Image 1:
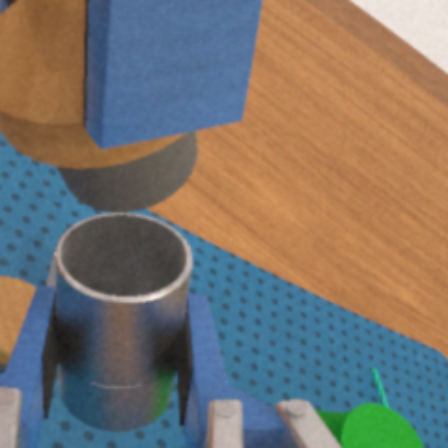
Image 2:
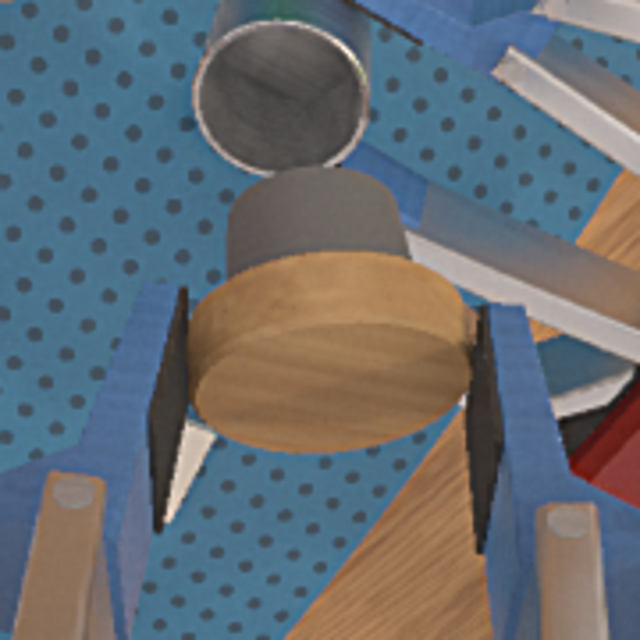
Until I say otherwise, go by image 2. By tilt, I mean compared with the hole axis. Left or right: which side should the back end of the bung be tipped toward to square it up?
Left

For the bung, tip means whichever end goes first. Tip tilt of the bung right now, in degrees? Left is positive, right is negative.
+10°

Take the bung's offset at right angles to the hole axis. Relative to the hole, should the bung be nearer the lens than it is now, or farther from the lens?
Nearer

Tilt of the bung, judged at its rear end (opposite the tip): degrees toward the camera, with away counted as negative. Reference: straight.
-19°

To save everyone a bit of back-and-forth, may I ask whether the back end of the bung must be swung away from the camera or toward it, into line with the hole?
Toward

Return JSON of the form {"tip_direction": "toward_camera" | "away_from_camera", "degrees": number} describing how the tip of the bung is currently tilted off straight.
{"tip_direction": "toward_camera", "degrees": 19}

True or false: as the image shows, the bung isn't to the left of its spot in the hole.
True

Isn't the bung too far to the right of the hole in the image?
Yes
